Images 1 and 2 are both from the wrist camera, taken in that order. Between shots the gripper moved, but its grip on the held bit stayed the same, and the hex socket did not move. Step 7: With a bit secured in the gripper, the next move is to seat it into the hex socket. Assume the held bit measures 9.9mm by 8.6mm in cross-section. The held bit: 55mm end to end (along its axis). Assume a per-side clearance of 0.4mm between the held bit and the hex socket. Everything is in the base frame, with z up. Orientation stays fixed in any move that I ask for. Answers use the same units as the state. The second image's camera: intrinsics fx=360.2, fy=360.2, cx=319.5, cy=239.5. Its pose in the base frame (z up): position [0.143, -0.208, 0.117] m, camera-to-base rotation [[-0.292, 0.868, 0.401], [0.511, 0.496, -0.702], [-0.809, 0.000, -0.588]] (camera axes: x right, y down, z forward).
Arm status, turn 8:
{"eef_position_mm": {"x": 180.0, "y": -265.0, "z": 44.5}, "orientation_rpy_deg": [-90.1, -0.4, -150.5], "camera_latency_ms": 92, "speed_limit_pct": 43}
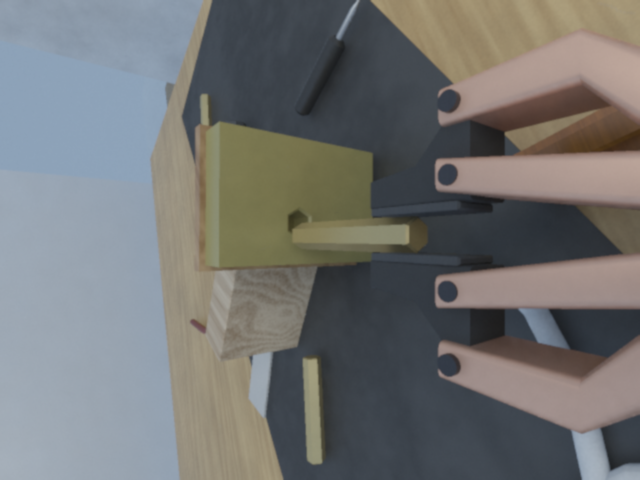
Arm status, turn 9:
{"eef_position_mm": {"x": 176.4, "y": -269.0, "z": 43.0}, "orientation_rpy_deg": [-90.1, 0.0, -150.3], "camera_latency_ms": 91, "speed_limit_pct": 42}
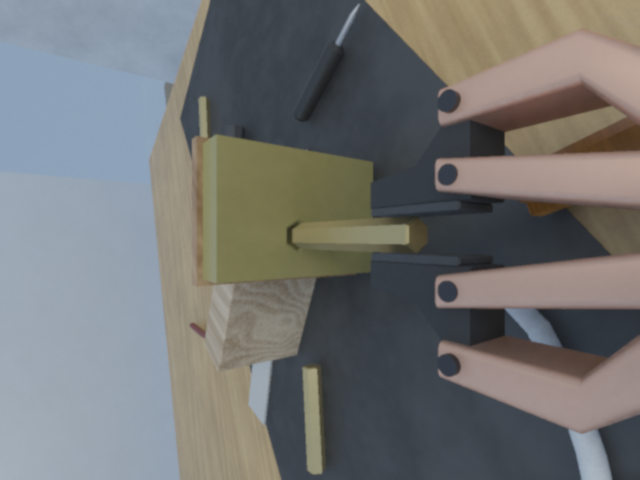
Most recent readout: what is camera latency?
91 ms
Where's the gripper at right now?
{"x": 176.4, "y": -269.0, "z": 43.0}
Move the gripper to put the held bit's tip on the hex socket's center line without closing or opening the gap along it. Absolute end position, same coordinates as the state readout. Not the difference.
{"x": 176.4, "y": -269.0, "z": 43.0}
